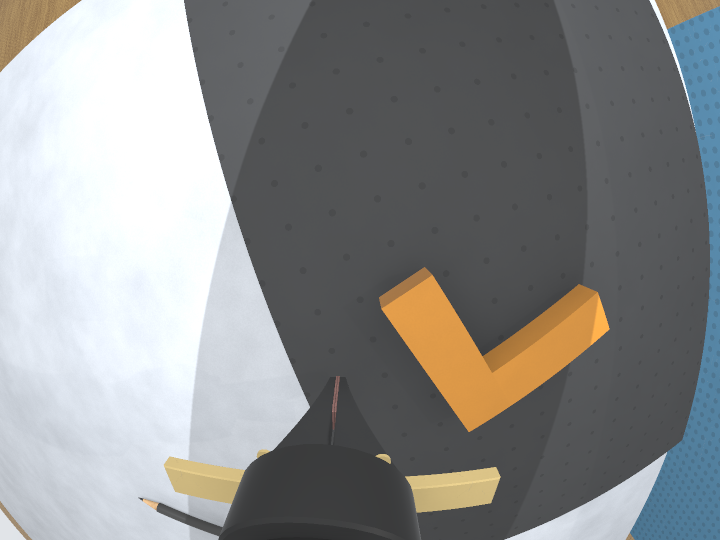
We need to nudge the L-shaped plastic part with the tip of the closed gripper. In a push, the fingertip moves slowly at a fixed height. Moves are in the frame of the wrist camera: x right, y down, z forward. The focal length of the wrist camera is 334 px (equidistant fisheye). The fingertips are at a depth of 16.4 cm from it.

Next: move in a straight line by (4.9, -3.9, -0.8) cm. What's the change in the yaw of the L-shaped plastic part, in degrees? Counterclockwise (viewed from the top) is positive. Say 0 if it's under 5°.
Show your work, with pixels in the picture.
The push goes from (338, 384) to (438, 311).
In the picture, it goes mostly right.
The center of mass is at (497, 351).
The push's line passes above the center of mass.
Pushing right, above the center of mass, turns it clockwise.
Answer: -19
